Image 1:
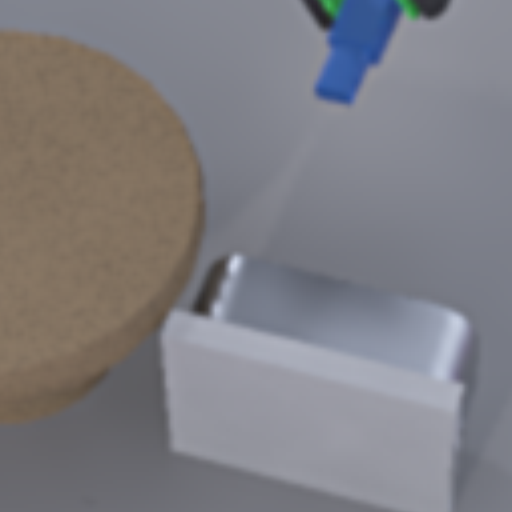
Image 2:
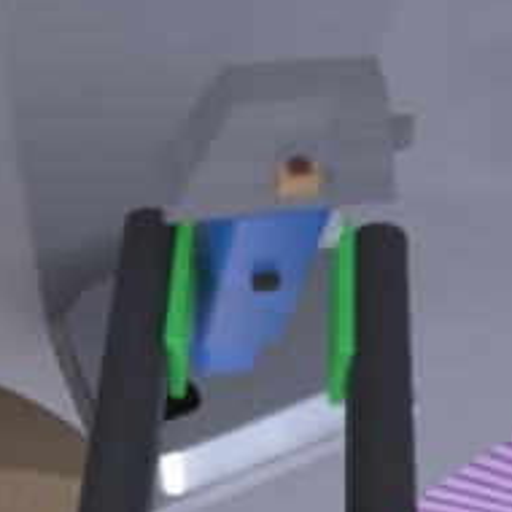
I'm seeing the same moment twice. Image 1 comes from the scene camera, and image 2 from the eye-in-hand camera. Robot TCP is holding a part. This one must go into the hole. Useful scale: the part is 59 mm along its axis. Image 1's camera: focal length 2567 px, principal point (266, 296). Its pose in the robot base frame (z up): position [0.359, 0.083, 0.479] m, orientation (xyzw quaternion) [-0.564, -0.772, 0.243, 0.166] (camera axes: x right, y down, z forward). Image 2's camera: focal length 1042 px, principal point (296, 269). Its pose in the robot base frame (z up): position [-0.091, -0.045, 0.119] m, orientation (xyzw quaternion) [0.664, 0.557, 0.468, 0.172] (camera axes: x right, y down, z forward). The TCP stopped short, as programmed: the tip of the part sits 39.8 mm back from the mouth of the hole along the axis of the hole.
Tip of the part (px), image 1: (332, 96)
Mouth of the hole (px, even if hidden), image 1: (265, 283)
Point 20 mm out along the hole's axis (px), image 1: (294, 211)
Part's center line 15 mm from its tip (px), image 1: (358, 40)
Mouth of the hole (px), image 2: (171, 401)
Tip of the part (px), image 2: (222, 356)
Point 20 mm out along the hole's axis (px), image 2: (166, 342)
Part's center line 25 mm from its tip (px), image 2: (249, 267)
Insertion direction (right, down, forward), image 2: [-0.06, 0.58, 0.81]
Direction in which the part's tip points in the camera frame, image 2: [-0.19, 0.48, 0.85]
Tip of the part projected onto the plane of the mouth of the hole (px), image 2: (222, 477)
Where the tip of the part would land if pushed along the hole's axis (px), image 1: (275, 240)
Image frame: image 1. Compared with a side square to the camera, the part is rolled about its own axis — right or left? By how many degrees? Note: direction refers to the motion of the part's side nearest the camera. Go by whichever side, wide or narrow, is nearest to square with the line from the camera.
Unclear from this view: probably between 59° left and 16° left. A closer look or another angle would help.
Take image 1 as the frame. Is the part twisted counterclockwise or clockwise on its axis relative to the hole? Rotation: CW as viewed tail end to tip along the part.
Clockwise
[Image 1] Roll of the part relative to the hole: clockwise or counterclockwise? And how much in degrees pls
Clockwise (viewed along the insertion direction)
11° clockwise
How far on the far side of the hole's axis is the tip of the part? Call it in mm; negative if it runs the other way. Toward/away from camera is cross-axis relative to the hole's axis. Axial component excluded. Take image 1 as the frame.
-16.9
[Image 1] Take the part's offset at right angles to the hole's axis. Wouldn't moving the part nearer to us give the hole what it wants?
No
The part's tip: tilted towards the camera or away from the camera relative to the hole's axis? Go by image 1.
Away
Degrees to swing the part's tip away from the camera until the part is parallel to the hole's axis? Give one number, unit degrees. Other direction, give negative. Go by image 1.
-9
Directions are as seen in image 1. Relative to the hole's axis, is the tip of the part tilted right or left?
Left
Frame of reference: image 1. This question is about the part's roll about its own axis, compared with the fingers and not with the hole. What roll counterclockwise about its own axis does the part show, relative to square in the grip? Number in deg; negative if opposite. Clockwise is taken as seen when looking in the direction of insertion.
+16
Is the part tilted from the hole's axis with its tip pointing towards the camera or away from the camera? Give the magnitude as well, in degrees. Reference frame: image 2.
7° away
